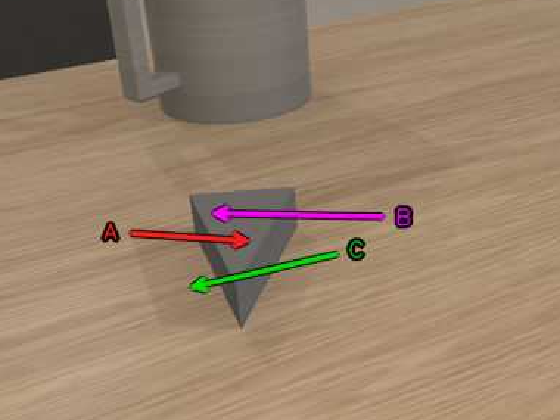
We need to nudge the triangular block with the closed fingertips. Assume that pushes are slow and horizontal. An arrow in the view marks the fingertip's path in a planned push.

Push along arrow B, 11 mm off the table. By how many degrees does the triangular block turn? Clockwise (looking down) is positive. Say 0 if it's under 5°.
-58
